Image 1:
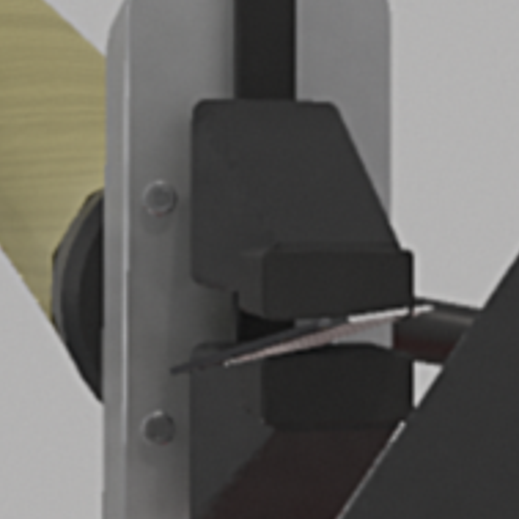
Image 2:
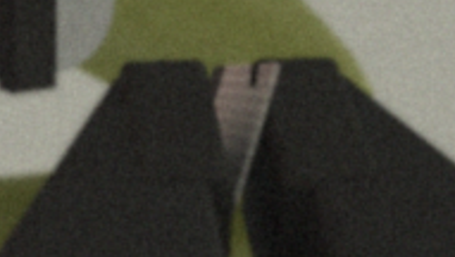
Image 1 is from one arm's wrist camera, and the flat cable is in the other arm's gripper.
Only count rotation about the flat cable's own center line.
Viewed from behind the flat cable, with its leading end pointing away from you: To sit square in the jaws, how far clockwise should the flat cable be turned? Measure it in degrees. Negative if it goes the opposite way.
-18
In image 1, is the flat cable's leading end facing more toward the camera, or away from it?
Toward
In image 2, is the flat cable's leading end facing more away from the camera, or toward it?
Away
